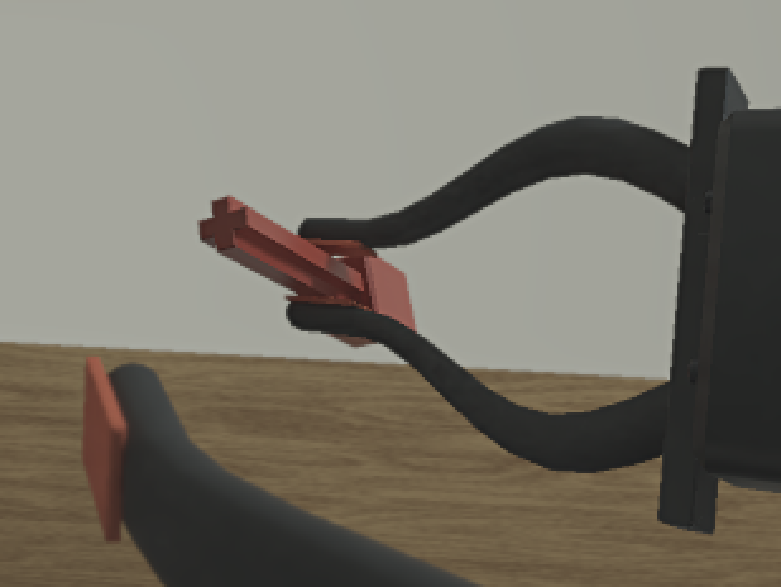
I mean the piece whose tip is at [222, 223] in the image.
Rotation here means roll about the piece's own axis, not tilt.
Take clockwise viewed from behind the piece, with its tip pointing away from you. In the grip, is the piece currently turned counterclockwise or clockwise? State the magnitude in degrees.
clockwise, 17.8 degrees
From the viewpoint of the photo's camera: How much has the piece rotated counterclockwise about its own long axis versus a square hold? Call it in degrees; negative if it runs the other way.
17.8
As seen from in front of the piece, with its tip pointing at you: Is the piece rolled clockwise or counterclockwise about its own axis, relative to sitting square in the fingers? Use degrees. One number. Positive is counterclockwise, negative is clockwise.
17.8
